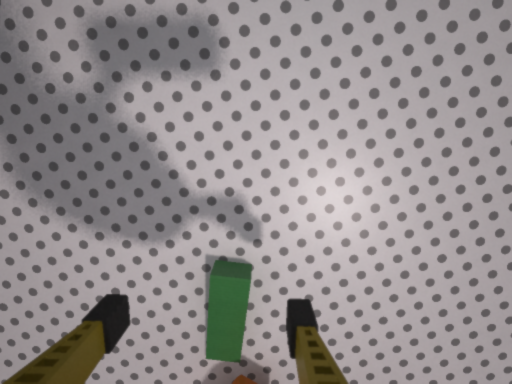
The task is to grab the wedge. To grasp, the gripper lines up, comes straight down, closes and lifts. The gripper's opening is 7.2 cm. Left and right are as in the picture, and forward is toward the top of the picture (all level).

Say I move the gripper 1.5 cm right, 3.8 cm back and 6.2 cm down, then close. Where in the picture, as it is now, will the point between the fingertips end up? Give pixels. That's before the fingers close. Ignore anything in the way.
(247, 304)

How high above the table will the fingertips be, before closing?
0.7 cm

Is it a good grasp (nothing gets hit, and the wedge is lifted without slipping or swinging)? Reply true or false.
true
